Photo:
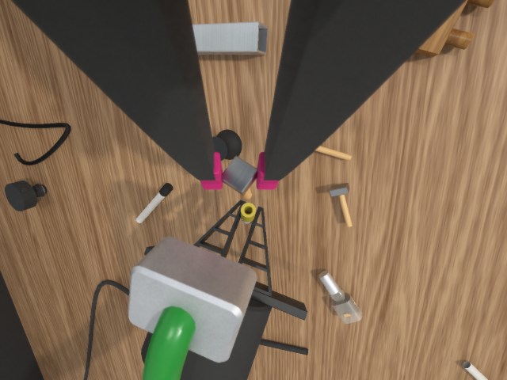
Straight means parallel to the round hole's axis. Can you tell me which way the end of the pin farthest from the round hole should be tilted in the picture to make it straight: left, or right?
Right
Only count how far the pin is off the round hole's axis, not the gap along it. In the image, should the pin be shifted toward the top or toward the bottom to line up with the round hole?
Toward the bottom
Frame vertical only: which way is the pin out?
Toward the top
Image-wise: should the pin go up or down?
Down
